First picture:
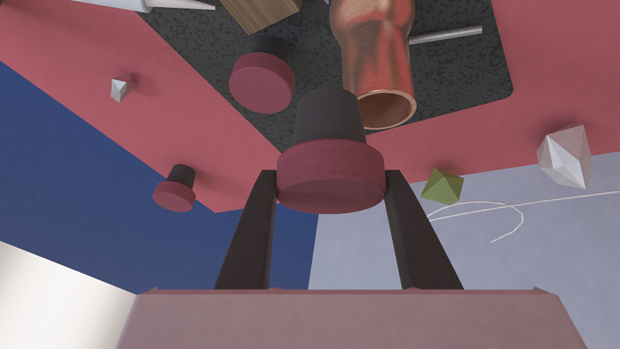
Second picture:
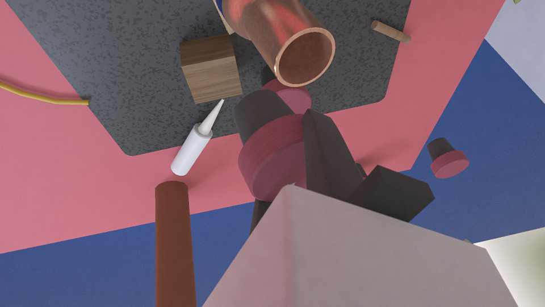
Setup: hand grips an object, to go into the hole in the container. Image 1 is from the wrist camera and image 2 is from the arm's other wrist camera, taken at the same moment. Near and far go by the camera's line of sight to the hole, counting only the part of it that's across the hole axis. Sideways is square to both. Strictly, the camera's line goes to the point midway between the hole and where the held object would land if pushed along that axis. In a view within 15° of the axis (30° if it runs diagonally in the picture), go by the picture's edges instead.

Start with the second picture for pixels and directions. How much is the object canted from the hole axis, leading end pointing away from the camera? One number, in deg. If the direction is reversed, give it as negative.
-1
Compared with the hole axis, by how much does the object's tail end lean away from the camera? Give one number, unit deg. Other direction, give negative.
1
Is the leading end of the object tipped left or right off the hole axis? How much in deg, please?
1° left
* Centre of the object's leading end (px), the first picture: (328, 105)
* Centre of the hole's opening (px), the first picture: (379, 111)
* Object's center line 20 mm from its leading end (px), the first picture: (329, 144)
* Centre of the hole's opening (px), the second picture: (305, 59)
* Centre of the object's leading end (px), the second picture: (257, 110)
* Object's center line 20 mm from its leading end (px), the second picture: (273, 135)
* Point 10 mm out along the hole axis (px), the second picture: (314, 70)
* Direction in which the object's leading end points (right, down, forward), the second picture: [-0.42, -0.72, 0.56]
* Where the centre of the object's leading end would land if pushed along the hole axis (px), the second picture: (249, 95)
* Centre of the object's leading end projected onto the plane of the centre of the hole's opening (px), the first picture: (328, 83)
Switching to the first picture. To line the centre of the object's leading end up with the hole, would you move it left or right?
Right
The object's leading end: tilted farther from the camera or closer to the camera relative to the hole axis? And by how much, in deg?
1° closer
